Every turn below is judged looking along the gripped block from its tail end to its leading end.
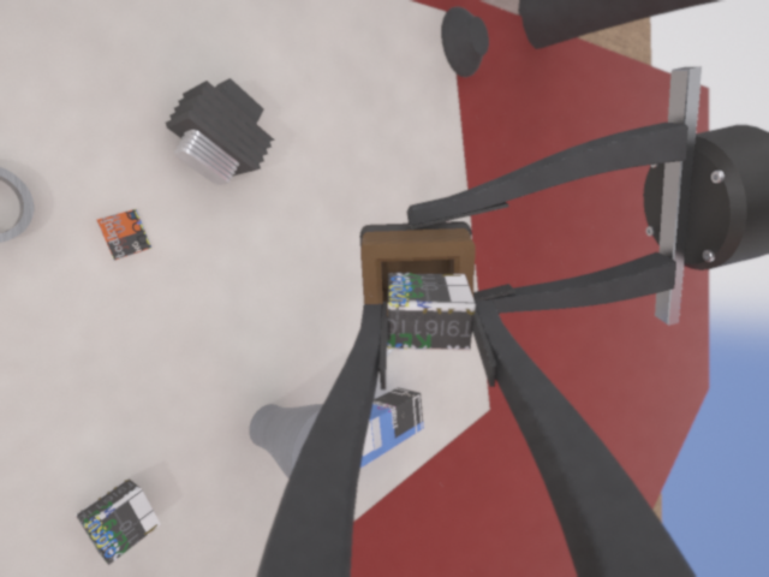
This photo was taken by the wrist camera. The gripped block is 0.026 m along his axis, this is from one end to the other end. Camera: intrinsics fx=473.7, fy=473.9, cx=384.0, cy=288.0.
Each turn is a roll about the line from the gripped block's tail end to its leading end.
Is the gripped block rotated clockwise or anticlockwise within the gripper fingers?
Clockwise
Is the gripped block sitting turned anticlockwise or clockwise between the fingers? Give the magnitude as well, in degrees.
3° clockwise
